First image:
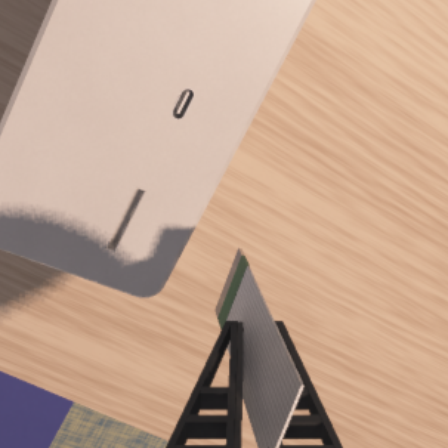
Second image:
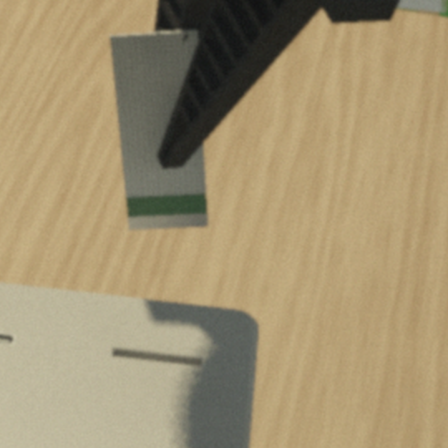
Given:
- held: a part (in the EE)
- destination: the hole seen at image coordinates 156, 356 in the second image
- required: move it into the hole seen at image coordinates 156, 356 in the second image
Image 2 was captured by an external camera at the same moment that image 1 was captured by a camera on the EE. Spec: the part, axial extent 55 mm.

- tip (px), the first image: (228, 279)
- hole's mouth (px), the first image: (125, 220)
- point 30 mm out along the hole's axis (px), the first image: (114, 284)
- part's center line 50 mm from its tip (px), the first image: (277, 411)
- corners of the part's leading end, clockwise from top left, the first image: (238, 247), (241, 248), (218, 310), (214, 310)
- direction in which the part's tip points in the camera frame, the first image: [-0.24, -0.23, 0.94]
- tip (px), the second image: (168, 227)
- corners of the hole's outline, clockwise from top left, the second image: (113, 347), (201, 358), (200, 365), (112, 355)
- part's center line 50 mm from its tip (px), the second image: (154, 51)
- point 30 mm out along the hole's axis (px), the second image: (162, 266)
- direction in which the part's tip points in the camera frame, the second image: [0.09, 0.78, 0.62]
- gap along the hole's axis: 0.012 m
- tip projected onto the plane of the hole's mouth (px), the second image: (166, 263)
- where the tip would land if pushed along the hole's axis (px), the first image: (225, 254)
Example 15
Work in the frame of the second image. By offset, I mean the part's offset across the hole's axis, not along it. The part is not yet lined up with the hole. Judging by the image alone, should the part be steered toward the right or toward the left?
Toward the left
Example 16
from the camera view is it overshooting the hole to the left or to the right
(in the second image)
to the right
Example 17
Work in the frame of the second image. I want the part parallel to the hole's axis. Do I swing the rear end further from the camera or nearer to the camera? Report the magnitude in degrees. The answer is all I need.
nearer, 5 degrees
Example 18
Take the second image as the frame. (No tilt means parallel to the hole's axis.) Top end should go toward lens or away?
toward
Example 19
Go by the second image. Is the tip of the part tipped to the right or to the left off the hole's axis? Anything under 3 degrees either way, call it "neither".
right
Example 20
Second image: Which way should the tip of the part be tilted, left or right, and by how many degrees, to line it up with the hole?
Left, 7 degrees
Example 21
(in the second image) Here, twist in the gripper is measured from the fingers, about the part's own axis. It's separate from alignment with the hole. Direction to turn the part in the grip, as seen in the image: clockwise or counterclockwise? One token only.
counterclockwise
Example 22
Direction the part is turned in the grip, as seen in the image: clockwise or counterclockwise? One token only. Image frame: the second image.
clockwise
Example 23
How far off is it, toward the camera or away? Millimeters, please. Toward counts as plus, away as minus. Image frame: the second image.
-31 mm
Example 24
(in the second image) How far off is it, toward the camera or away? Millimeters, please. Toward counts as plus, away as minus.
-31 mm
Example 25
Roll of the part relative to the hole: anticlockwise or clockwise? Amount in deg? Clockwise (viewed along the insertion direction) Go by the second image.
anticlockwise, 6 degrees
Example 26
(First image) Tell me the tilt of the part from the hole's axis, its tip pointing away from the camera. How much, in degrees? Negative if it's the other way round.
+4
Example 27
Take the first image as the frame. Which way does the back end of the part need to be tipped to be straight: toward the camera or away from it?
The back end needs to be tipped away from the camera.
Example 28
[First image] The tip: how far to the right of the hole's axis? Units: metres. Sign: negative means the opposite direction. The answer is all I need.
+0.029
